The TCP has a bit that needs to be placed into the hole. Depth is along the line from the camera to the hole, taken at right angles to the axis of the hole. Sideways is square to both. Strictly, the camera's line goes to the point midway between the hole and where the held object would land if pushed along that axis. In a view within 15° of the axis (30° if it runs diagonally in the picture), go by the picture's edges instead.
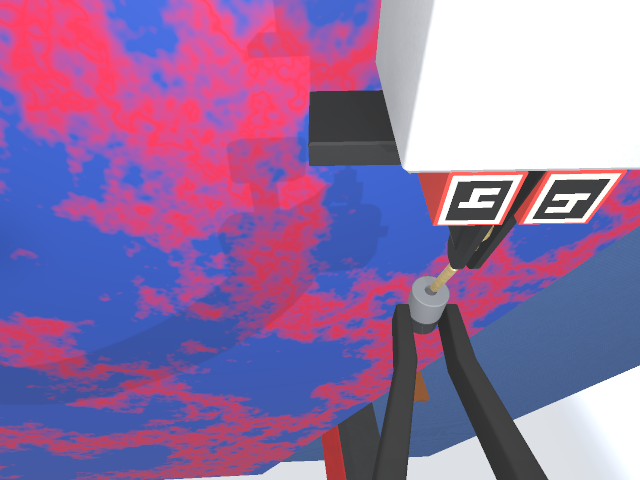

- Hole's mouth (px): [430, 290]
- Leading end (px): [434, 288]
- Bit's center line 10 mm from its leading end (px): [442, 279]
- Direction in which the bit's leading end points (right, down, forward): [-0.03, 0.45, 0.89]
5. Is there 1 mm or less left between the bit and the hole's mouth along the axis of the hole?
Yes
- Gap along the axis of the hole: 1 mm
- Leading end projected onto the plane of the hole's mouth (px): [433, 288]
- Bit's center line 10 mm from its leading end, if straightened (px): [439, 273]
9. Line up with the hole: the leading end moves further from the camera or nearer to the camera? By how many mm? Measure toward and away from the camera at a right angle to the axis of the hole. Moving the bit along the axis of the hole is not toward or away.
1 mm nearer
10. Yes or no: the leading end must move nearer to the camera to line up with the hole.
Yes
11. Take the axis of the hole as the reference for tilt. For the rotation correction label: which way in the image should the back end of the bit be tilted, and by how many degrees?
Left, 9°
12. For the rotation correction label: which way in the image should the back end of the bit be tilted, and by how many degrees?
Left, 9°
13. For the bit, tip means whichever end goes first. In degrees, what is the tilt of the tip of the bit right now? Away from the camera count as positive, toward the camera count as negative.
+12°
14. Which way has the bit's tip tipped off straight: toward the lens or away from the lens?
Away from the lens, by 12°.
